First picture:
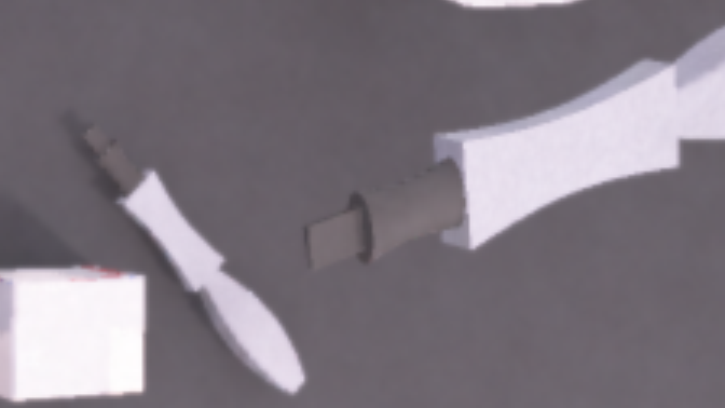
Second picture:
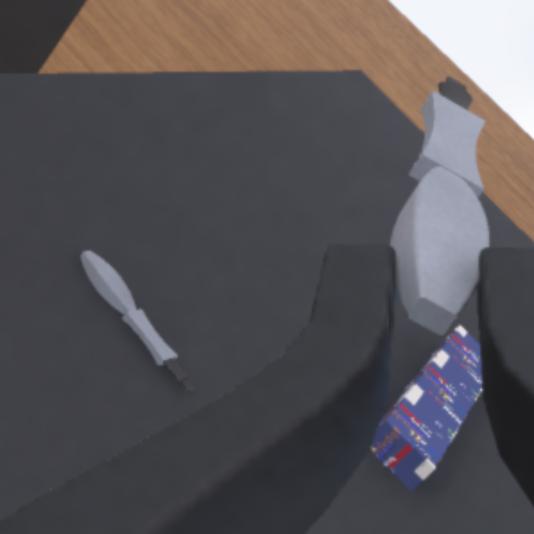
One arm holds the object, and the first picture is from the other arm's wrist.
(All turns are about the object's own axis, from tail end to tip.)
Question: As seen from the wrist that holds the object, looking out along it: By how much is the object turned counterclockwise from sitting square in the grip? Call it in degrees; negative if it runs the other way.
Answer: -30

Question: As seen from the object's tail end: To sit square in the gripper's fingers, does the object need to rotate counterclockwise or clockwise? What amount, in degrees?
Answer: Counterclockwise, 30 degrees

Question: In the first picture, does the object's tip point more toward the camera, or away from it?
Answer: Toward
